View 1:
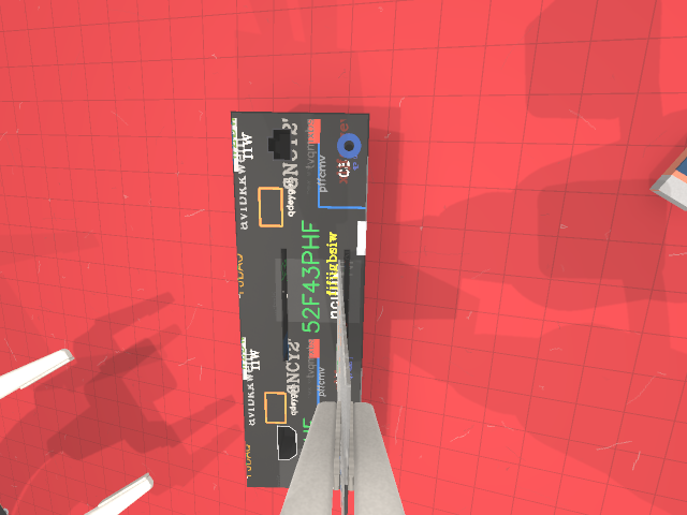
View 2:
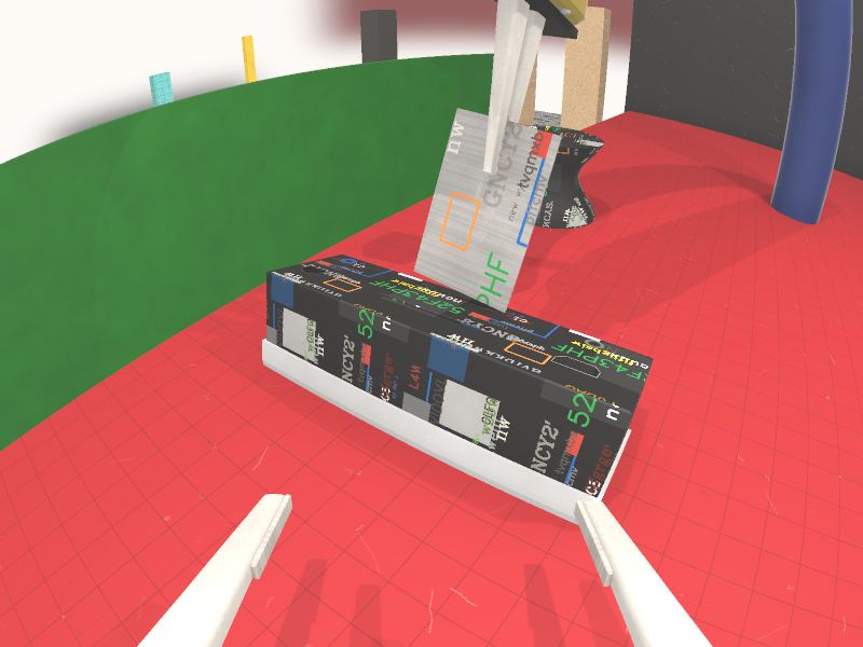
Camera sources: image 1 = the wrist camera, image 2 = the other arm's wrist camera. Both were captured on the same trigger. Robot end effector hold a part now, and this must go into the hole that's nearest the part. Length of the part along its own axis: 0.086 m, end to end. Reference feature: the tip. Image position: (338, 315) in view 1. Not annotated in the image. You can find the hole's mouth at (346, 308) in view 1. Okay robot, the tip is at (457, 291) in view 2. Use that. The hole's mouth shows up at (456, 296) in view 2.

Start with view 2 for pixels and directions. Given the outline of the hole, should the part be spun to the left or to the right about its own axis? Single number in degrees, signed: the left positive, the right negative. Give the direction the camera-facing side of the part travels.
0
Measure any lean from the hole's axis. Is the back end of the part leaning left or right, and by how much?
Right, 7°
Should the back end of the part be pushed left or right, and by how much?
Left, 7°
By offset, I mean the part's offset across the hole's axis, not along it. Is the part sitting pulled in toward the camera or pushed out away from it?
Pulled in toward the camera, 4.0 mm.
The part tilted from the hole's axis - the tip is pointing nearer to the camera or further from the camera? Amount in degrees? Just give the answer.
0°
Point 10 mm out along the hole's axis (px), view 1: (345, 315)
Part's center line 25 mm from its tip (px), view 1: (339, 344)
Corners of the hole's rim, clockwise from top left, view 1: (344, 250), (349, 250), (347, 362), (342, 362)
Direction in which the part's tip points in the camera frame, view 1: [-0.04, -0.31, 0.95]
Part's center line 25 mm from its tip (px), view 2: (471, 243)
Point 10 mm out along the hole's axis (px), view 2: (459, 277)
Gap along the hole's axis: 4.3 mm
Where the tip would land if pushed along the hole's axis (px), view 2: (456, 299)
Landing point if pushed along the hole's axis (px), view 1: (338, 311)
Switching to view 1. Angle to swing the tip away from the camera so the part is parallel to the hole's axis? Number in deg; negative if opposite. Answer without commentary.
6
